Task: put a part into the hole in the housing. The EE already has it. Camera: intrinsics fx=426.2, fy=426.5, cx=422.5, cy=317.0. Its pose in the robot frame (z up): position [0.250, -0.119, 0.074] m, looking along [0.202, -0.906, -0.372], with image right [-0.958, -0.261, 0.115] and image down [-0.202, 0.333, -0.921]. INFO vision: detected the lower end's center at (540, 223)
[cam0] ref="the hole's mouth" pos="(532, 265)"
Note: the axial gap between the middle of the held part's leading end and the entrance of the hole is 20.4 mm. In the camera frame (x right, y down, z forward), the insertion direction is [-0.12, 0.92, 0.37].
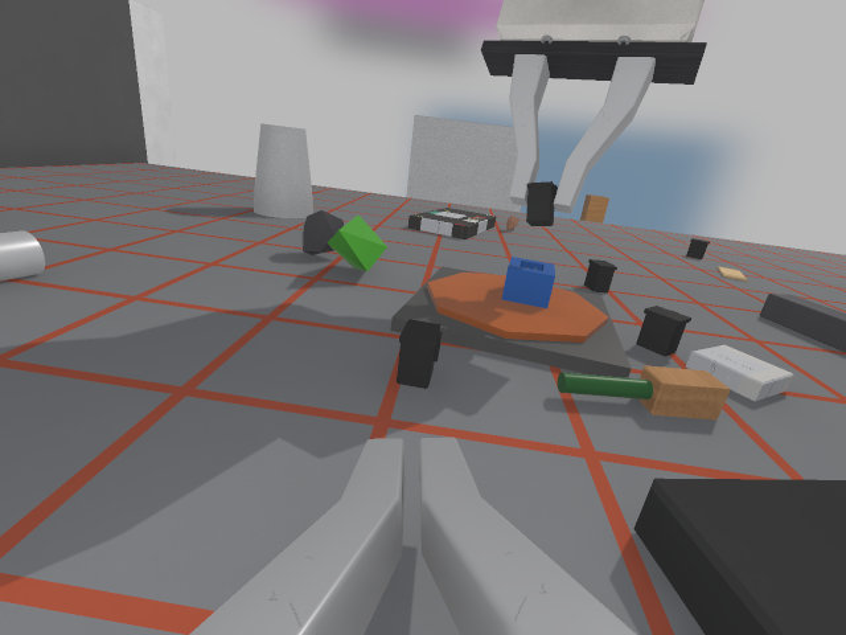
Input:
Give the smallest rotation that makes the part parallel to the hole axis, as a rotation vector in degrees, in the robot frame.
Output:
[-18, -9, 0]

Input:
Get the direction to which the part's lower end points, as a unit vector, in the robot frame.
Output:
[-0.15, 0.30, -0.94]

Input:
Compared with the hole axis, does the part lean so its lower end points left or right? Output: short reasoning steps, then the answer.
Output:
Lower end at (540, 223)
10 mm back along its center line: (541, 202)
If it were straight, that would be at (544, 202)
The difference has a component of 3.3 px left
At about 2.16 px/mm, that's 3.3 / 2.16 = 1.5 mm
Its back end leans asin(1.5 / 10) = 9° that way, so its lower end points right
So: Right

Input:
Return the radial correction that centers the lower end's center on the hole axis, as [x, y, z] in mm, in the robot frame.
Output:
[-0.5, 1.6, 0.0]

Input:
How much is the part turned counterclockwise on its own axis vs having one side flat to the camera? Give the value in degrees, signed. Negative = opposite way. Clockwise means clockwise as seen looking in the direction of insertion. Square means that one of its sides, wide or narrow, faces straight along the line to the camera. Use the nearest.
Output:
-9

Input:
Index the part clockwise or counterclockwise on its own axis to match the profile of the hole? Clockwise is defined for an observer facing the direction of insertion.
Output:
Counterclockwise

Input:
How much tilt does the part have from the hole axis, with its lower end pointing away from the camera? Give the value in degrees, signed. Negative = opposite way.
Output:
-18

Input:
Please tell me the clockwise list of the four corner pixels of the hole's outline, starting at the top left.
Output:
(521, 260), (543, 264), (543, 271), (519, 267)

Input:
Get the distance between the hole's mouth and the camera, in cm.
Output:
21.9 cm

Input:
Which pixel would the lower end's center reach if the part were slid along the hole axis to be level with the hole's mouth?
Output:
(531, 264)
